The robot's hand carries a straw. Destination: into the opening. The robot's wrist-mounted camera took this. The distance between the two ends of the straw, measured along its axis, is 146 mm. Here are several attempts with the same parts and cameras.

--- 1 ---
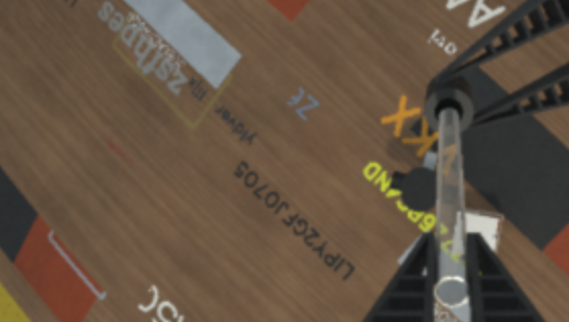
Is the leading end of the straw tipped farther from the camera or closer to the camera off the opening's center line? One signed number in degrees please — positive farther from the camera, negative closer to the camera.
0

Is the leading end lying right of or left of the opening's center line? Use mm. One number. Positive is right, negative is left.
0.0
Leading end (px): (449, 117)
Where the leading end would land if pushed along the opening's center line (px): (448, 111)

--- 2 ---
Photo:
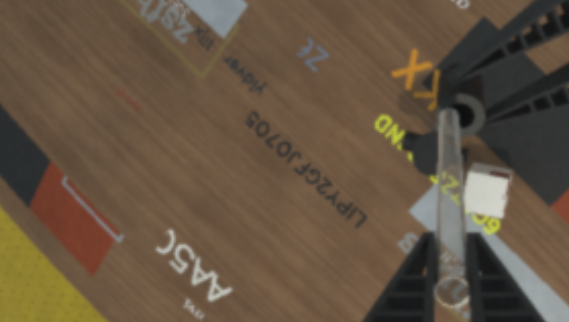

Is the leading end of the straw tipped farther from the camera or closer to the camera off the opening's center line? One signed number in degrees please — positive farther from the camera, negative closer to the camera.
12

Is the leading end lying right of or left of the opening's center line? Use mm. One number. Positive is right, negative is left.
-5.0
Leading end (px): (449, 117)
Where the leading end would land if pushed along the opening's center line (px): (449, 109)

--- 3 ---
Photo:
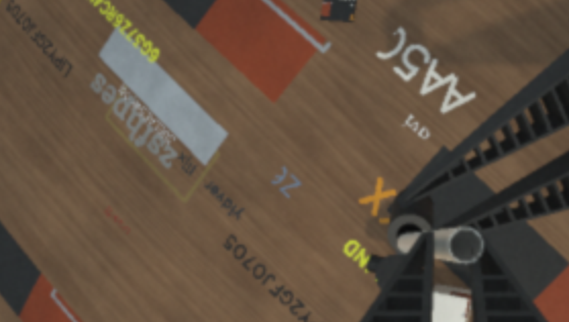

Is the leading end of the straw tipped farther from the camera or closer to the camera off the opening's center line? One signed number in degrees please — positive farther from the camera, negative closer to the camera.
28

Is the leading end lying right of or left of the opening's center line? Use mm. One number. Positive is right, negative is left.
-1.0
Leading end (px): (406, 243)
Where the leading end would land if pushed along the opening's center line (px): (409, 218)

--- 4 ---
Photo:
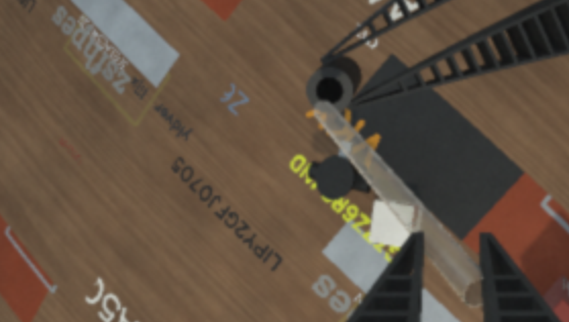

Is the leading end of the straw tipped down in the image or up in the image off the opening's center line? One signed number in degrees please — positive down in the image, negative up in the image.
-5

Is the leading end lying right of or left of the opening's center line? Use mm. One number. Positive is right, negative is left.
2.2
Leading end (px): (323, 110)
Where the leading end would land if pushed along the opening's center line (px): (334, 94)

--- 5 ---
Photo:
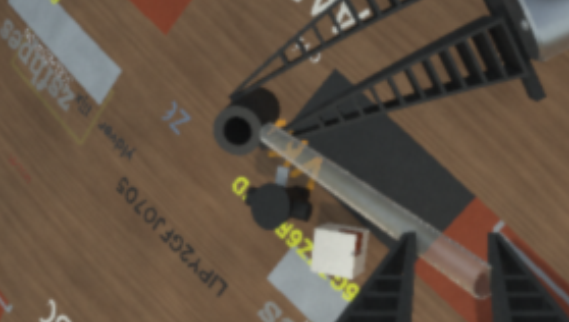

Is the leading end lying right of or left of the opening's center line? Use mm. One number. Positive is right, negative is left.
15.3
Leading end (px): (269, 133)
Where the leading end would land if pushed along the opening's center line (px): (271, 130)

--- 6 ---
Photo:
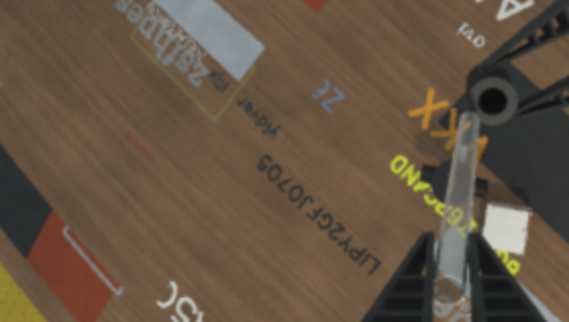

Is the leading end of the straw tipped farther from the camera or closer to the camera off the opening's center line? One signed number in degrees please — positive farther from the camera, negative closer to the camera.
1

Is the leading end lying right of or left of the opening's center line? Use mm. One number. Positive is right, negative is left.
-11.8
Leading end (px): (469, 120)
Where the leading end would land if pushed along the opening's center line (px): (468, 116)

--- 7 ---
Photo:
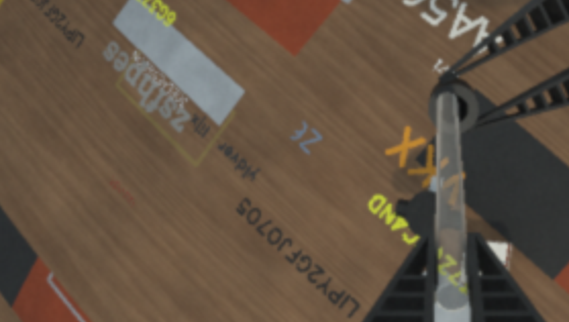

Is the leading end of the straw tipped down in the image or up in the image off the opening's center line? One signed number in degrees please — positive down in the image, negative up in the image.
-11

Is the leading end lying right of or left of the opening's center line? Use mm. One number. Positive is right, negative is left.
-2.7
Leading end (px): (447, 101)
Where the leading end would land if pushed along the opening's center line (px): (447, 100)
